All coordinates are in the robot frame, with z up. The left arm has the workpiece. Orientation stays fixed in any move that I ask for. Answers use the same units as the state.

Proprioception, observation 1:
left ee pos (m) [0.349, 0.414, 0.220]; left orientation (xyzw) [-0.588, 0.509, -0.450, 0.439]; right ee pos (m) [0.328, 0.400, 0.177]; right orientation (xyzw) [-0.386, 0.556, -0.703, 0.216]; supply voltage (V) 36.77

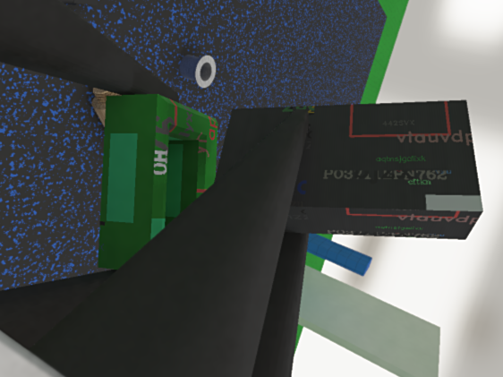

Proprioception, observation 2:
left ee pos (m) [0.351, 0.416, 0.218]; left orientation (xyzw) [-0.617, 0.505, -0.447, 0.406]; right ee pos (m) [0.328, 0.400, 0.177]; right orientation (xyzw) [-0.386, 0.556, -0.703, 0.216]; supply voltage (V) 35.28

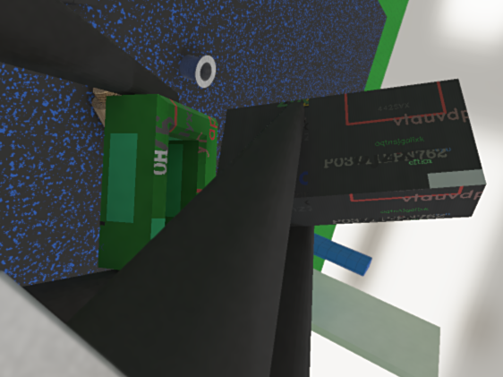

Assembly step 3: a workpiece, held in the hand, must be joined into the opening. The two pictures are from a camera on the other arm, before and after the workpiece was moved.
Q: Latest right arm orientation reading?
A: [-0.386, 0.556, -0.703, 0.216]

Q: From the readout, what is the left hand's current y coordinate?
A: 0.416 m
